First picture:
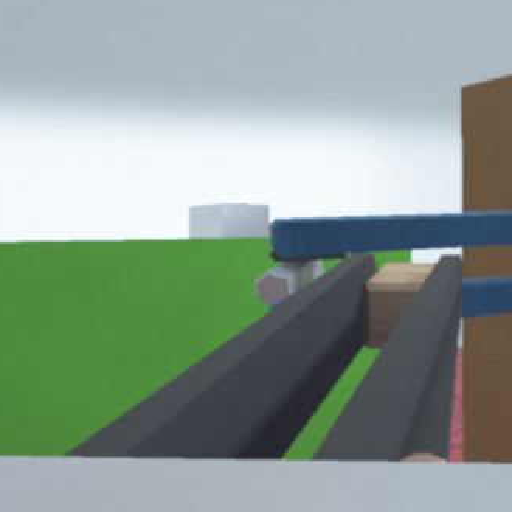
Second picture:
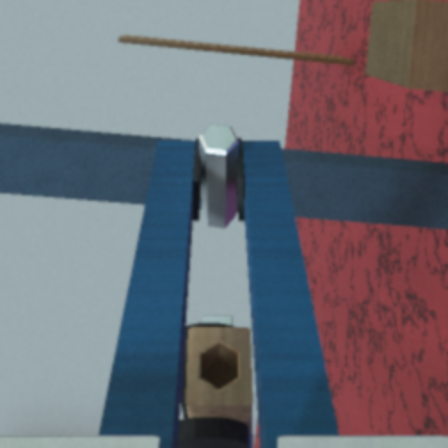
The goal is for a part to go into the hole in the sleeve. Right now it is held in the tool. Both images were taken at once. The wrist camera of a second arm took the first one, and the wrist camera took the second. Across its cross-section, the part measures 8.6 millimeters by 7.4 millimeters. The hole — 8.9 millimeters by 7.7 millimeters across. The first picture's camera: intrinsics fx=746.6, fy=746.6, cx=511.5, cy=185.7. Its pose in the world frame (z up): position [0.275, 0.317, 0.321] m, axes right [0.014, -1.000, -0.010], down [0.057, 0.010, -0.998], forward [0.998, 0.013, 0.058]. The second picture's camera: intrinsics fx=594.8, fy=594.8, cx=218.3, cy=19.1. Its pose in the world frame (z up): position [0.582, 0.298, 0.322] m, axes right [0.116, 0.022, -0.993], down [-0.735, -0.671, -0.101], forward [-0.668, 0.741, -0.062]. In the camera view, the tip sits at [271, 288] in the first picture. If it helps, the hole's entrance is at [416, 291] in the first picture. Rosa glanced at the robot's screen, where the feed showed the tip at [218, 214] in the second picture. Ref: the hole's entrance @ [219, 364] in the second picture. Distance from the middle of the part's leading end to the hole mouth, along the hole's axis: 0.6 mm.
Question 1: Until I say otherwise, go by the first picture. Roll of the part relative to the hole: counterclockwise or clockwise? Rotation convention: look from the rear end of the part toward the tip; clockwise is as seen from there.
counterclockwise
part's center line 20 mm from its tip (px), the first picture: [297, 273]
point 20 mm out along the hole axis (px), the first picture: [427, 275]
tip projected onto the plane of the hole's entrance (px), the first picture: [270, 289]
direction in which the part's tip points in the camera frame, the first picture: [-0.01, 0.06, -1.00]
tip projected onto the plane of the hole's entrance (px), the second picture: [218, 216]
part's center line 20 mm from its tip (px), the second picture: [218, 168]
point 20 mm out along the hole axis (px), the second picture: [217, 326]
